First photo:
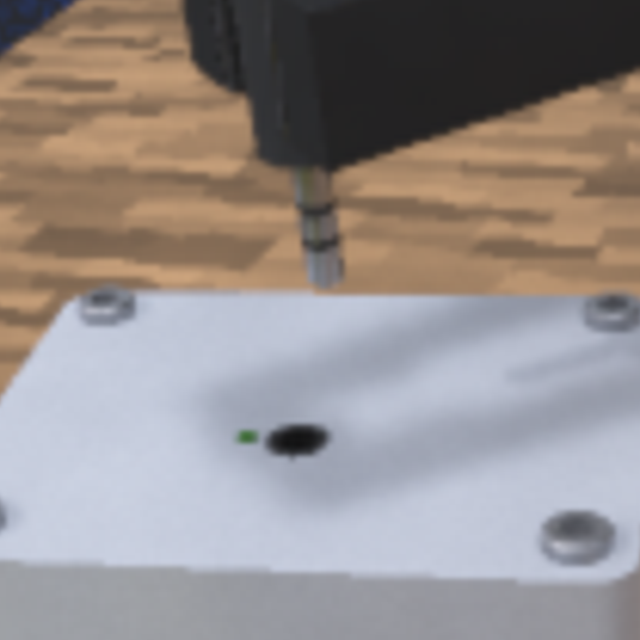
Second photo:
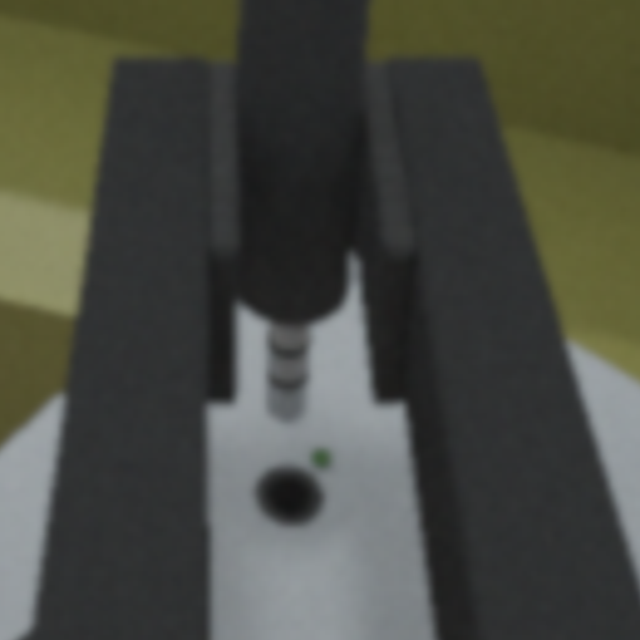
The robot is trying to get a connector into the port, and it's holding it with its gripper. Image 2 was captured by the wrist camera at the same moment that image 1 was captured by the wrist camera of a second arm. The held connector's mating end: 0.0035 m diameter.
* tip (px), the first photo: [327, 280]
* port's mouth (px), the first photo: [297, 440]
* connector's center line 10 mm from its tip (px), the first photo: [313, 185]
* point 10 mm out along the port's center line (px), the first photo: [287, 347]
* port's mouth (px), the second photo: [289, 495]
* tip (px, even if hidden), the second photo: [285, 410]
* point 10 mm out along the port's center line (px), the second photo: [302, 425]
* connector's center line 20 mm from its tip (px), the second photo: [294, 224]
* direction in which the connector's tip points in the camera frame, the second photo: [-0.01, 0.86, 0.51]
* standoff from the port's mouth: 16.7 mm
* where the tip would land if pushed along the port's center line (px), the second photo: [265, 530]
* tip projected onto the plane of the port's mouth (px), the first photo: [341, 439]
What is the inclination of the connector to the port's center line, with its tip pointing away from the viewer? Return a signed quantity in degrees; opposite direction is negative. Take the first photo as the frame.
6
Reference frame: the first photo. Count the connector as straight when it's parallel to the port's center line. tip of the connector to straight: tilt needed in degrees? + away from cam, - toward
-6°
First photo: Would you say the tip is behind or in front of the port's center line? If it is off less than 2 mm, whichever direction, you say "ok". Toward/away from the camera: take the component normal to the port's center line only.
ok
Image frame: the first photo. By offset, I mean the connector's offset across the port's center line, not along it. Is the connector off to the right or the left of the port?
It's off to the right.
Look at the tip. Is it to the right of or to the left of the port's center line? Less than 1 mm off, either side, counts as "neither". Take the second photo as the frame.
left
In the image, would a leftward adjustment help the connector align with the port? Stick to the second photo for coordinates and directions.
No
